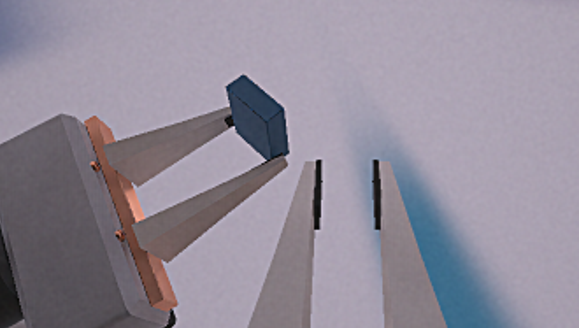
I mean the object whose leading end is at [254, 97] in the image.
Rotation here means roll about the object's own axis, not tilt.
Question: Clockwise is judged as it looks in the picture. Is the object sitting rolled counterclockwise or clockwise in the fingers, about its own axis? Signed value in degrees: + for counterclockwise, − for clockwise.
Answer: 17.0
